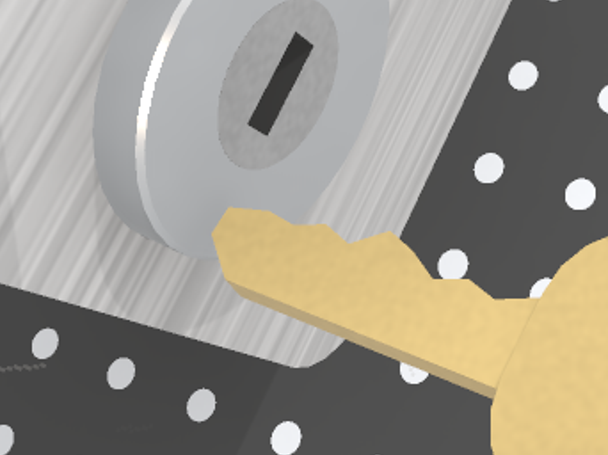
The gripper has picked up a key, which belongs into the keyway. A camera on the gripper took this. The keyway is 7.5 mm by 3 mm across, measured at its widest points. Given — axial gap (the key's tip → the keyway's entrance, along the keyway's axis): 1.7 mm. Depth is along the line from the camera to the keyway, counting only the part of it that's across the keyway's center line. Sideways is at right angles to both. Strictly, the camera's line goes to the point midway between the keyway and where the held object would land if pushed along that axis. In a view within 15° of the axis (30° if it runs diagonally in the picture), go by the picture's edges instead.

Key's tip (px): [227, 229]
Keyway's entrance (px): [281, 83]
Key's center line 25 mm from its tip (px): [538, 348]
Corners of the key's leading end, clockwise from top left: [228, 207], [243, 225], [227, 251], [211, 233]
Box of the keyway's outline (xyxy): [246, 30, 313, 136]
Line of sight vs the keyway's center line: 56°
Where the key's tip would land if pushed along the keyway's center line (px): [209, 221]
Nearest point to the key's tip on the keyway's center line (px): [299, 90]
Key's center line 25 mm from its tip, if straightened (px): [532, 366]

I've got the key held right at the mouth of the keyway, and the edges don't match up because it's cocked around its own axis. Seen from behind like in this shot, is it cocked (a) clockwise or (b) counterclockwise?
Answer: a

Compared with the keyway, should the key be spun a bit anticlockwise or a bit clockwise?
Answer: anticlockwise

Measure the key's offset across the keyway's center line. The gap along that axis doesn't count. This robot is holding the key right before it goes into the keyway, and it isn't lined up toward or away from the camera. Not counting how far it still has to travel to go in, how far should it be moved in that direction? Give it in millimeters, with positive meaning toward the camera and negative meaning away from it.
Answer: -0.7 mm

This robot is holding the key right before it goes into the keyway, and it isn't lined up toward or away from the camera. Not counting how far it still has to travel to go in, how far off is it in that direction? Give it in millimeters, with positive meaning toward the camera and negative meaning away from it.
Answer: +0.7 mm

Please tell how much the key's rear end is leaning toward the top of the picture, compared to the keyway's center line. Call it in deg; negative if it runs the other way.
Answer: 3
